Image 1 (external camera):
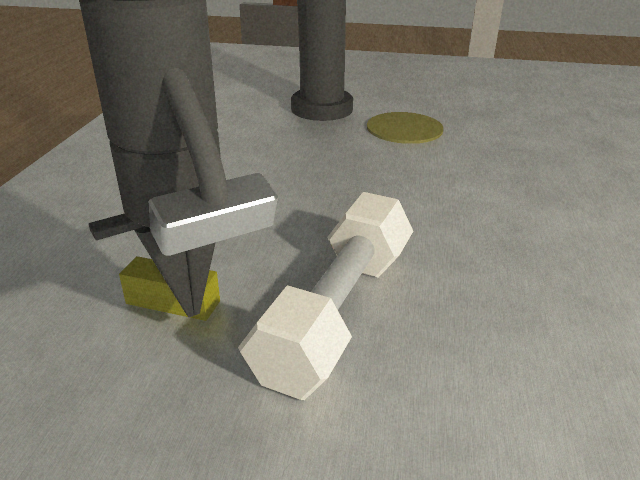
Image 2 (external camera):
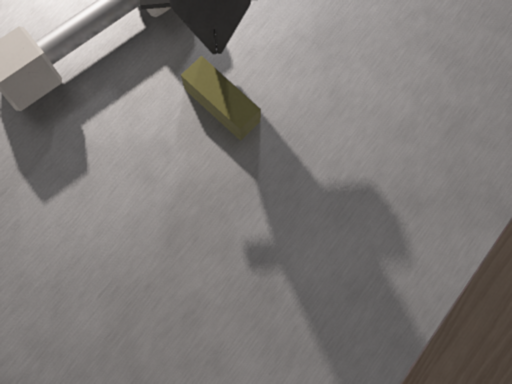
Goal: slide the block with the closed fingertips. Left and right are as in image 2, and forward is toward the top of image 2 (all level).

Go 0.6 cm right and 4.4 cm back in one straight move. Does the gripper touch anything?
Yes.
